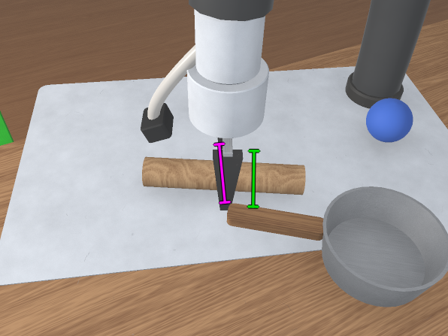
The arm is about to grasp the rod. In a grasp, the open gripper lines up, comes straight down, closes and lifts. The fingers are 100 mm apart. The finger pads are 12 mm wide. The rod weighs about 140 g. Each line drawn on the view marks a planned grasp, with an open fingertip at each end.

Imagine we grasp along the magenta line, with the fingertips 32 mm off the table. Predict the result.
It slips out of the fingers as they lift.
